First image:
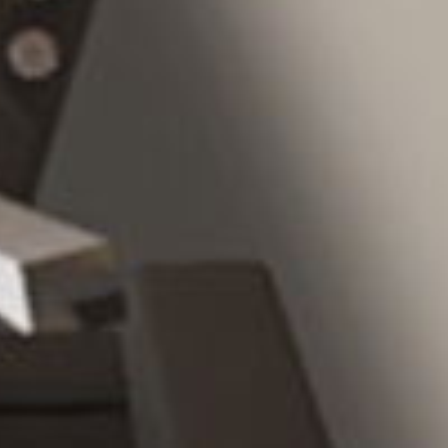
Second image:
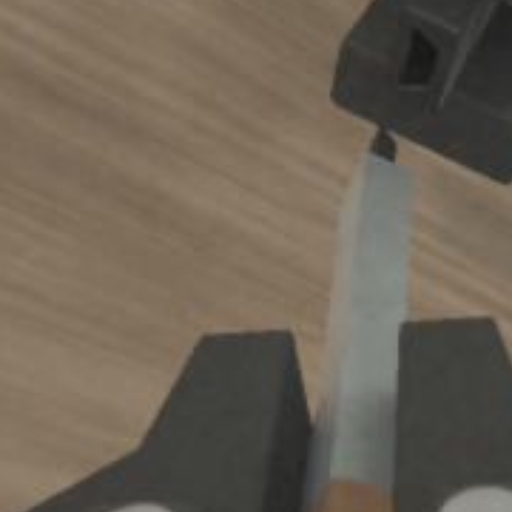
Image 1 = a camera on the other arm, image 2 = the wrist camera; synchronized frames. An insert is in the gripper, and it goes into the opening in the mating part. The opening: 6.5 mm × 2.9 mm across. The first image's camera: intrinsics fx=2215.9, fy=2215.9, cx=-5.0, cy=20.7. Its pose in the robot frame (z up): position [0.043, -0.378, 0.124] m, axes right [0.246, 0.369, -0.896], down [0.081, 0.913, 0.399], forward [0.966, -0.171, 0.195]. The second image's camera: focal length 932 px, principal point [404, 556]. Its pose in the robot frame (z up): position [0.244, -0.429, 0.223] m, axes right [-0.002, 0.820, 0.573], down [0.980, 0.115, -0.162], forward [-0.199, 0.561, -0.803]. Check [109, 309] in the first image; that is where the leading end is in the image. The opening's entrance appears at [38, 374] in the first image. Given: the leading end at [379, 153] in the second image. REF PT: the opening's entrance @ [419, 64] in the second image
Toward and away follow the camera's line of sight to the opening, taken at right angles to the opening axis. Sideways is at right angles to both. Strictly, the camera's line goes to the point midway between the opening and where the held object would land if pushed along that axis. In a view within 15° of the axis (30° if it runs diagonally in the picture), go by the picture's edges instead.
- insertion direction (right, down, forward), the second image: [0.34, -0.81, 0.47]
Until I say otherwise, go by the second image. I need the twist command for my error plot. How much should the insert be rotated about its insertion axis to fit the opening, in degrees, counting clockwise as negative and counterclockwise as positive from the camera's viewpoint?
8°
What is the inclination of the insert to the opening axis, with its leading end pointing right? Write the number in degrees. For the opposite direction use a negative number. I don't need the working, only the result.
-11
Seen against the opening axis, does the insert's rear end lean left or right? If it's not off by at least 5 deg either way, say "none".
right
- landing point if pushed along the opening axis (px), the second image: [408, 103]
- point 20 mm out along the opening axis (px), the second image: [345, 187]
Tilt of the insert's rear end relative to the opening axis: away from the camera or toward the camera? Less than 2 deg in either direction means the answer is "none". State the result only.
toward
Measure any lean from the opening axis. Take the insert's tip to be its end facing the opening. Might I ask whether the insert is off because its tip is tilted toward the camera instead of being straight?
No
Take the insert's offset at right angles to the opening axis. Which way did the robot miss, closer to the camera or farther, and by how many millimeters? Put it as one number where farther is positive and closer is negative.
+5 mm
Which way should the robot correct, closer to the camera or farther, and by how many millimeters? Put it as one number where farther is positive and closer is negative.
-5 mm
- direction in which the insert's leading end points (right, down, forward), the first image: [0.27, 0.05, -0.96]
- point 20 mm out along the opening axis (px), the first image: [34, 237]
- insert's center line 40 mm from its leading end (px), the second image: [358, 400]
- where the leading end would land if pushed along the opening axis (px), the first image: [115, 373]
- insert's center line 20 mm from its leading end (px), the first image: [21, 262]
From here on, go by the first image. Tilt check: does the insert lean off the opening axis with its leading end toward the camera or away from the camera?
toward
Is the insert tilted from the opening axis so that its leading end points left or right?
right
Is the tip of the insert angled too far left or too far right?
Too far right
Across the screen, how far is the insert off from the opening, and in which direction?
5 mm to the right
